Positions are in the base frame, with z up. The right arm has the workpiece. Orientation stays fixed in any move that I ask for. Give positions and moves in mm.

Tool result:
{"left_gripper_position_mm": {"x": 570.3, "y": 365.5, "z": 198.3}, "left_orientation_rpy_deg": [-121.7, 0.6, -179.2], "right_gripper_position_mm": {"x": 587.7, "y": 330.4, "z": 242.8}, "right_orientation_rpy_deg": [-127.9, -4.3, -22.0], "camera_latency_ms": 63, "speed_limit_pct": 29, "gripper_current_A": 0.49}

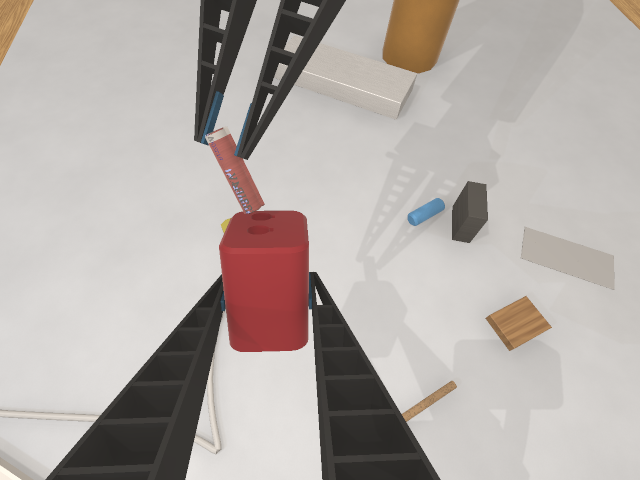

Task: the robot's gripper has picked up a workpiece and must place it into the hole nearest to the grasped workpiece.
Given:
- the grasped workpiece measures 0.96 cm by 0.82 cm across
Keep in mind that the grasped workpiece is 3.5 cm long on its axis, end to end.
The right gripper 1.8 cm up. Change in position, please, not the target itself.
{"x": 0.0, "y": 0.0, "z": 18.0}
